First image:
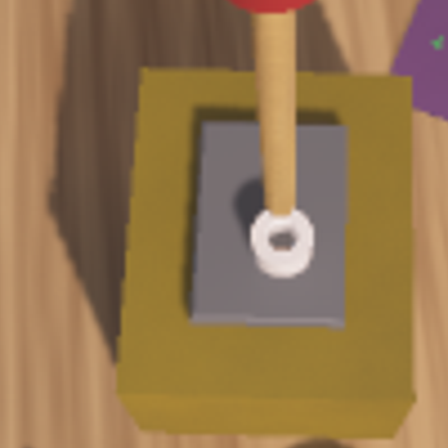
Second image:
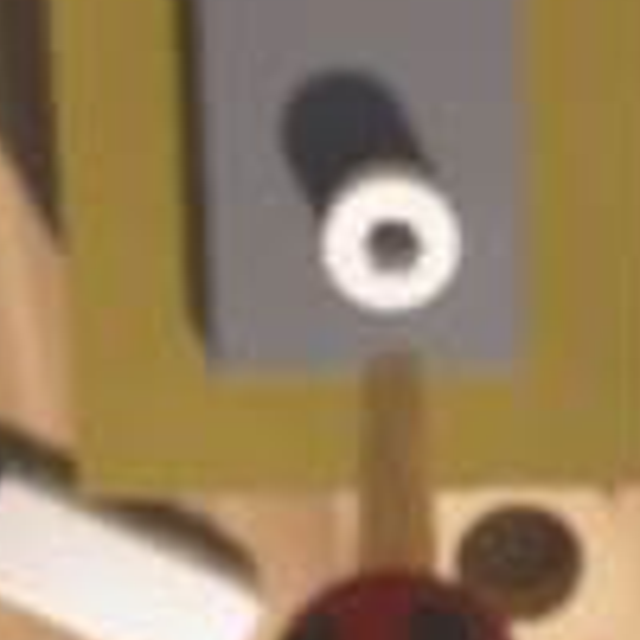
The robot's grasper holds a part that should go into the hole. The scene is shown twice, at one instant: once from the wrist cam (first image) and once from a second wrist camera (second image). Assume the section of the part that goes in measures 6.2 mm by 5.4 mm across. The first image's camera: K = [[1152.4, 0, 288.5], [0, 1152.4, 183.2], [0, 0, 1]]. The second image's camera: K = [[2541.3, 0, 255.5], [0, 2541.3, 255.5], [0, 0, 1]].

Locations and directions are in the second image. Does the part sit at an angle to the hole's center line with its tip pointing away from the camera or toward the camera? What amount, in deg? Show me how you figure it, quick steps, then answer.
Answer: If it were straight, the part would be seen about 18° from end-on
It's seen about 15° from end-on
Its back end leans 18 - 15 = 3° toward the camera, so its tip points away from the camera
Final answer: 3° away
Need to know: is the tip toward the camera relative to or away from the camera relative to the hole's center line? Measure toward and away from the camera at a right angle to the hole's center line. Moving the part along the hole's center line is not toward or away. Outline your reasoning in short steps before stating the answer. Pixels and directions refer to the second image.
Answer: The second image: tip at x=395, y=375, hole at x=390, y=245
The first image: tip at x=280, y=205, hole at x=282, y=235
Let g be the gap along the axis, d the offset away from the second image's camera, and s the offset to the right in the second image
s ≈ -0.5 mm
In the second image it looks 12.1 mm out along the axis: 0.27 g + 0.96 d = 12.1
In the first image it looks 5.8 mm out along the axis: 0.32 g - 0.95 d + 0.03 s = 5.8
Solving: g = 30.3 mm, d = 4.1 mm
Final answer: Away
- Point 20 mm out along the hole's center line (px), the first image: x=282, y=203
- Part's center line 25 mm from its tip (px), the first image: x=278, y=146
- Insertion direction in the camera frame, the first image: [-0.01, 0.36, 0.93]
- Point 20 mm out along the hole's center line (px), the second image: x=395, y=300
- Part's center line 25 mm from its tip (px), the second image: x=395, y=452
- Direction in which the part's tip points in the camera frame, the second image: [0.05, -0.21, 0.98]
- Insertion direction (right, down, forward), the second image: [0.03, -0.27, 0.96]
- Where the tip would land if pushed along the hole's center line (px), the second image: x=389, y=283
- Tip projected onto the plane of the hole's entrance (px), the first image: x=280, y=253
